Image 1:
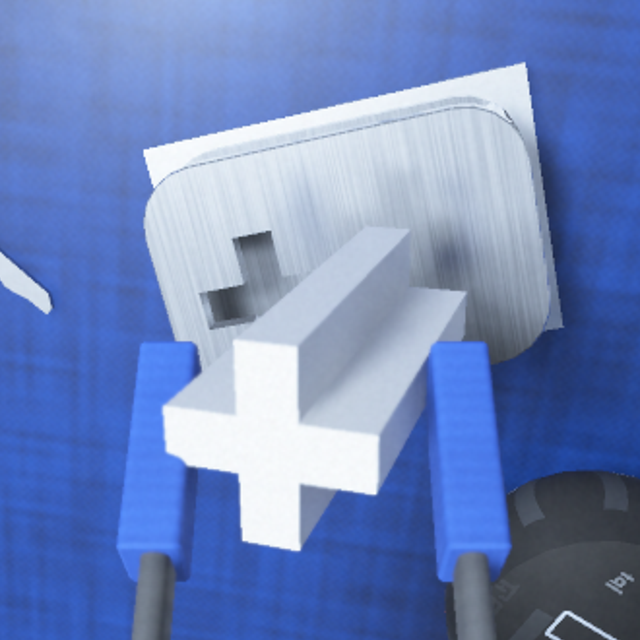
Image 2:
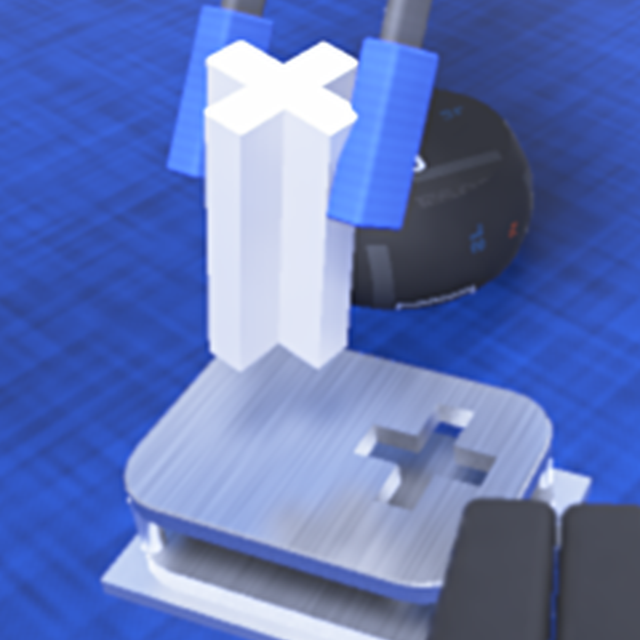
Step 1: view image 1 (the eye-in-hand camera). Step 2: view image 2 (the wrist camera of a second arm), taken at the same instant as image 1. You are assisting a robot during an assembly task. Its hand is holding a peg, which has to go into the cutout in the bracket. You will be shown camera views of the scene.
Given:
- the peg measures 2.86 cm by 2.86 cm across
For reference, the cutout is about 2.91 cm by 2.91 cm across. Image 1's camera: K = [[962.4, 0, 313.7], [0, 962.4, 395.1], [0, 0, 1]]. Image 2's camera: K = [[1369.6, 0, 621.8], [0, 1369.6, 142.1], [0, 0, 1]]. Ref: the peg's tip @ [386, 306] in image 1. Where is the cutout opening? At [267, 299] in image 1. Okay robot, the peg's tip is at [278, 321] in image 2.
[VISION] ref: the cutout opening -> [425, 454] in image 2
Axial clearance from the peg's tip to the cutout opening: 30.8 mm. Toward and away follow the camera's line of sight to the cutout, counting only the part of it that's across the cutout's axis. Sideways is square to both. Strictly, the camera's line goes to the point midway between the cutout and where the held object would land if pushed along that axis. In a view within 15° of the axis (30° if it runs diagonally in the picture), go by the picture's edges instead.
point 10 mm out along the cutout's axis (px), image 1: [259, 313]
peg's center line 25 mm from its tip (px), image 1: [346, 354]
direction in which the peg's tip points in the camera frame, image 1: [0.32, -0.39, 0.87]
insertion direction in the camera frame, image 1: [0.12, -0.38, 0.92]
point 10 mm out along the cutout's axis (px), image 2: [421, 420]
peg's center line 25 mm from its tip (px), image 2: [280, 230]
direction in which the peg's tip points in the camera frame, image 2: [-0.17, 0.77, 0.62]
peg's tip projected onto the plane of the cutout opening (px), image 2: [299, 431]
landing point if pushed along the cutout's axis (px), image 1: [394, 262]

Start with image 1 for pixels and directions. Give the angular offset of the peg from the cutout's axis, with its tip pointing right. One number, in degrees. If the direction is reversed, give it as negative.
10

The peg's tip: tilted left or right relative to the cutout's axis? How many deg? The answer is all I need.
10° right

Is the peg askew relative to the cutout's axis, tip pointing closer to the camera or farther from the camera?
closer

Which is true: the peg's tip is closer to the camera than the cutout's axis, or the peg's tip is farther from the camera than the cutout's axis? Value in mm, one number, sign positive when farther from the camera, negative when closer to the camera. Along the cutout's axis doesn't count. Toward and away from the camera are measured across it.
-18.1

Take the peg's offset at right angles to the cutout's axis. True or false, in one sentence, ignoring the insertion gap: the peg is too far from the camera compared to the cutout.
False, it is not too far from the camera.

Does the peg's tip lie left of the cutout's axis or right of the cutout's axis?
right

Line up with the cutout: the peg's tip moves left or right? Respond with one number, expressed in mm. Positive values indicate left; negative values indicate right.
22.1

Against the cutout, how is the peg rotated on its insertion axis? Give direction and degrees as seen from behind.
Clockwise 13°

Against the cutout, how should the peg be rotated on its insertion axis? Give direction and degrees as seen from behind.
Anticlockwise 13°

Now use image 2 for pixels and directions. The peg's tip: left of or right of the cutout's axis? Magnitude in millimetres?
24.9 mm left

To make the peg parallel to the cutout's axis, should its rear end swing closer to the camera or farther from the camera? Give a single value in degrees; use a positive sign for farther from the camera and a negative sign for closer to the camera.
8
